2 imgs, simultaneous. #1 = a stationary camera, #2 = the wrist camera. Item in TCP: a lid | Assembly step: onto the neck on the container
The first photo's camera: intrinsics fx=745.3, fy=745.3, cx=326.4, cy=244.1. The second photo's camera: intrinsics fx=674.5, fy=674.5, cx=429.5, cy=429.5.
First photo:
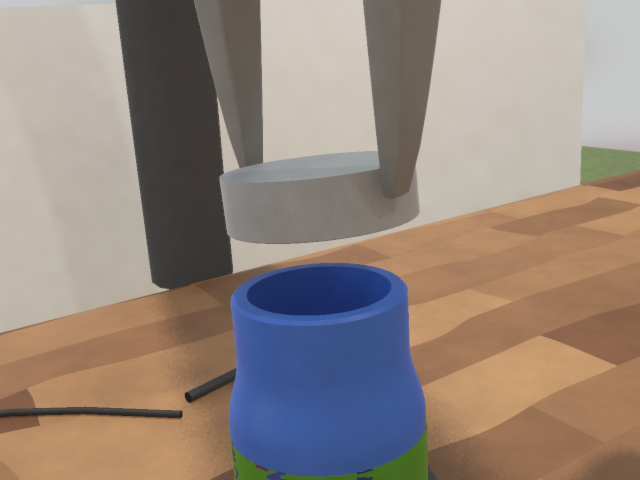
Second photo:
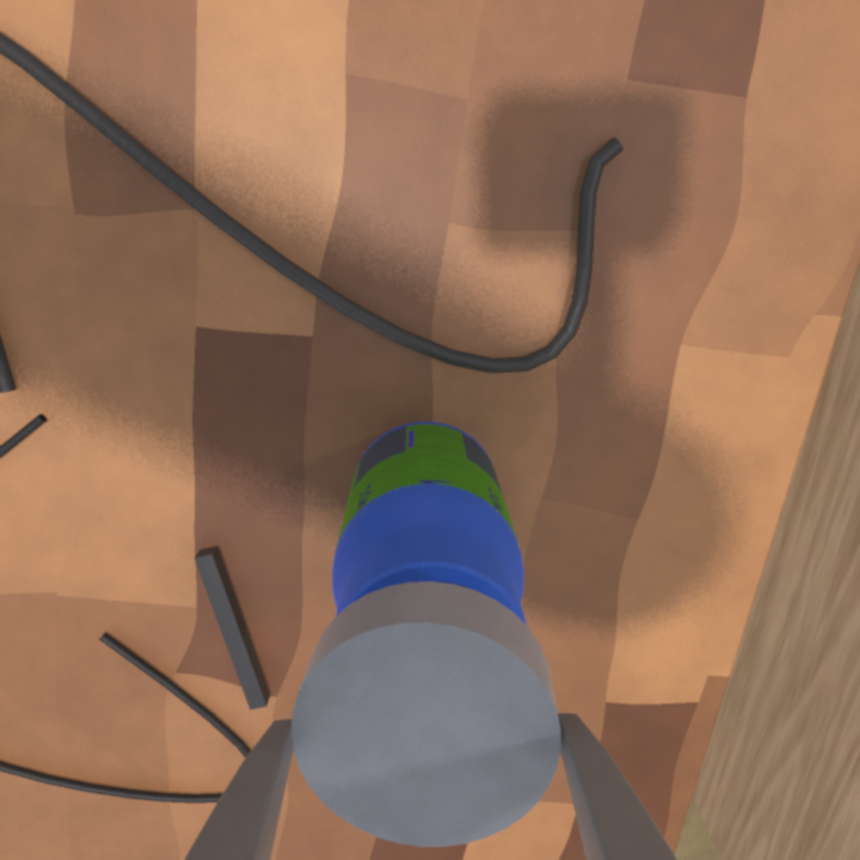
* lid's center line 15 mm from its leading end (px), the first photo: (317,171)
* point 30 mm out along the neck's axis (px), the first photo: (312,191)
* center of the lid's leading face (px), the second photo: (429,689)
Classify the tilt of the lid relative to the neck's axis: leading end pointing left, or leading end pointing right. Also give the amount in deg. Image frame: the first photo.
right, 3°
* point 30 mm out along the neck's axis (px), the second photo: (433,733)
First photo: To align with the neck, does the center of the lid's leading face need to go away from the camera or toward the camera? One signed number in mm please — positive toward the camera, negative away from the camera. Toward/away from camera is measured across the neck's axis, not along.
3.3
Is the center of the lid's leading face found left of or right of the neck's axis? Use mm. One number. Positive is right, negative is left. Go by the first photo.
2.7
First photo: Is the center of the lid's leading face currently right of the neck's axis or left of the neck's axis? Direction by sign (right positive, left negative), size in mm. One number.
2.7
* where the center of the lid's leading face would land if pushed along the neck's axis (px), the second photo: (427,639)
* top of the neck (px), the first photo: (318,288)
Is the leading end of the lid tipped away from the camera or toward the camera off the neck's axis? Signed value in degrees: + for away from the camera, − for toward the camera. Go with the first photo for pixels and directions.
-3
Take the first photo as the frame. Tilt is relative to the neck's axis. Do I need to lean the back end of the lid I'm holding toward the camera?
Yes.
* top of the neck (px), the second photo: (430,653)
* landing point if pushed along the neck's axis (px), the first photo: (327,284)
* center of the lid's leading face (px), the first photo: (323,220)
